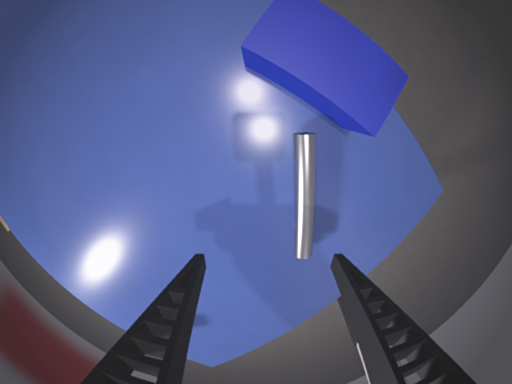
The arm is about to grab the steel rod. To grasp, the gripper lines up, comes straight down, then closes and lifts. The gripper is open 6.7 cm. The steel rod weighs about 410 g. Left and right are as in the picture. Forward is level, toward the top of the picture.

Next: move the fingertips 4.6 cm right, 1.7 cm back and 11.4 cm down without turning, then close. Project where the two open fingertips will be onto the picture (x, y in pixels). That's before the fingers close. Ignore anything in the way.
(274, 199) and (334, 200)

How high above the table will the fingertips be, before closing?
0.8 cm

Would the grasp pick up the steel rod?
Yes

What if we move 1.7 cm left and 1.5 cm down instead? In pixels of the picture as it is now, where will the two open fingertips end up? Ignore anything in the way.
(182, 242) and (297, 245)

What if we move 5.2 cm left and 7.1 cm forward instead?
(92, 128) and (227, 116)

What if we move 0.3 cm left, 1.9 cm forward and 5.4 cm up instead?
(152, 330) and (383, 324)

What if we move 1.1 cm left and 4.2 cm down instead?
(201, 220) and (297, 221)
